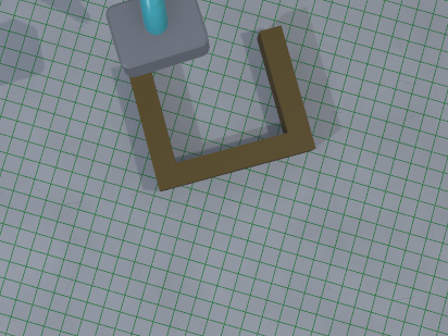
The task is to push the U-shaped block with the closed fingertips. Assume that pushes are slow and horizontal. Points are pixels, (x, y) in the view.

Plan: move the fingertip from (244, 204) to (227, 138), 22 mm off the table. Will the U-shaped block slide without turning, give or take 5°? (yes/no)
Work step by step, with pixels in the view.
In the view, it goes mostly up.
The center of mass is at (224, 125).
The push's line passes through the center of mass.
Pushing up, through the center of mass, slides it with almost no turn.
Answer: yes
